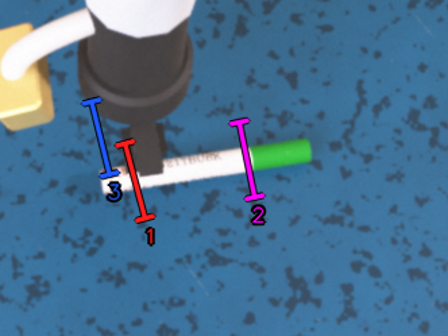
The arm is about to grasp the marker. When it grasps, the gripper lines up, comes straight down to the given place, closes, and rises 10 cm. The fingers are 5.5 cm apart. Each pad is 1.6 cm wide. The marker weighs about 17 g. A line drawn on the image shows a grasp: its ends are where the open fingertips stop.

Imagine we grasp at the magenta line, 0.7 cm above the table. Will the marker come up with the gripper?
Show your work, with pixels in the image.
Open fingertips: (239, 122) and (254, 197)
Way in: clear.
The fingers overlap it by 0.9 cm from their tips.
Width at the pads: 1.5 cm
Once gripped, the pads press on it head-on.
Weight: about 17 g
Center of mass: (206, 165), 2.8 cm horizontally from the middle of where it's gripped
The pads can hold that.
Answer: Yes
